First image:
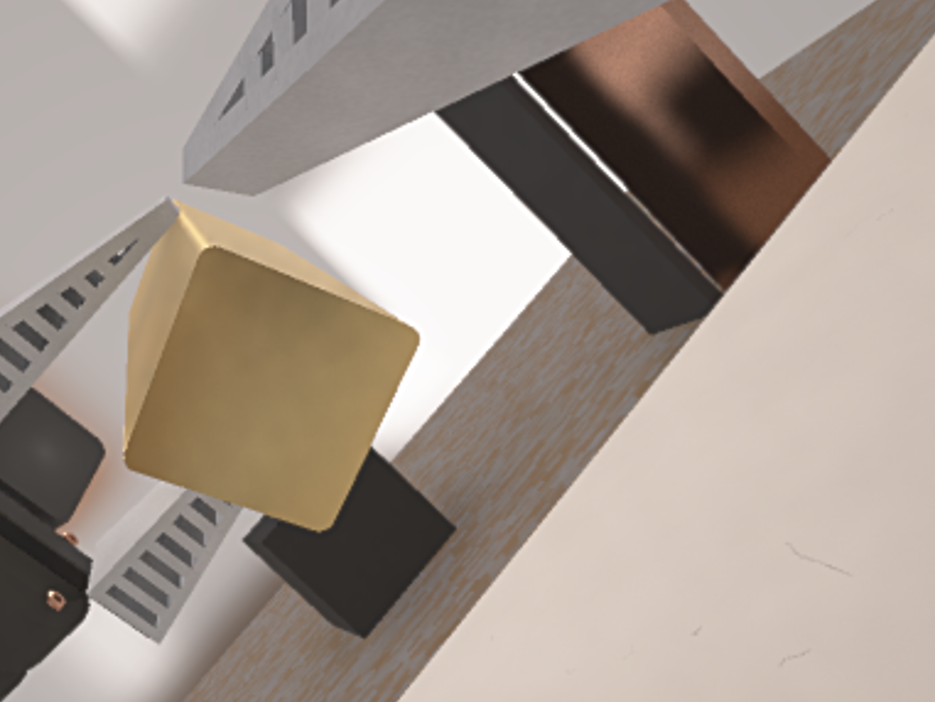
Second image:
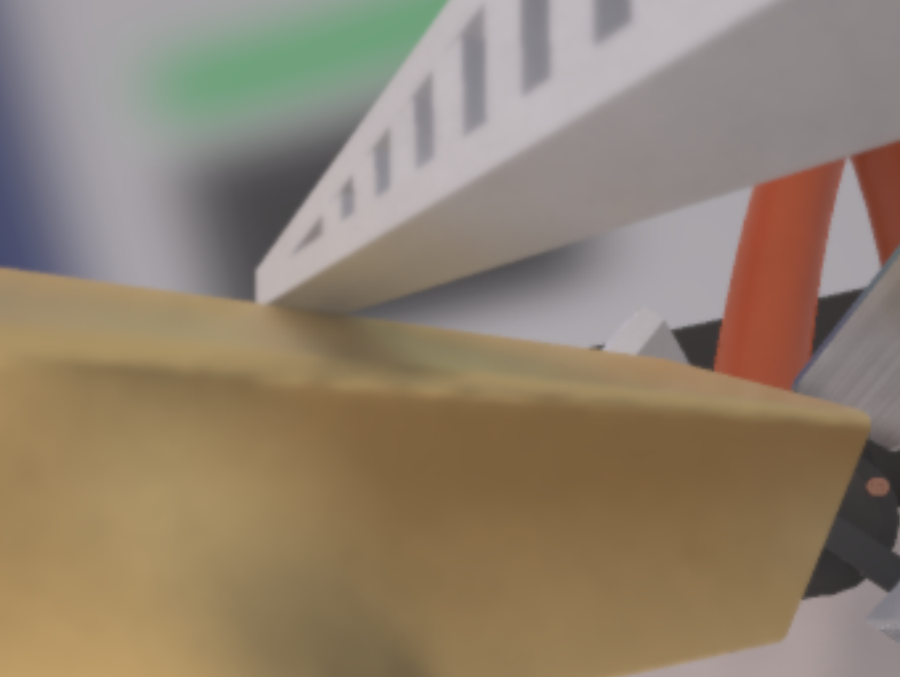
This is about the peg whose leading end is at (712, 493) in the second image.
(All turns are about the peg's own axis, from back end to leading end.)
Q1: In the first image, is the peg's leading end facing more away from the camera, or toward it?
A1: toward
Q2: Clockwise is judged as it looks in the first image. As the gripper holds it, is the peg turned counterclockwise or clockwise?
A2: counterclockwise
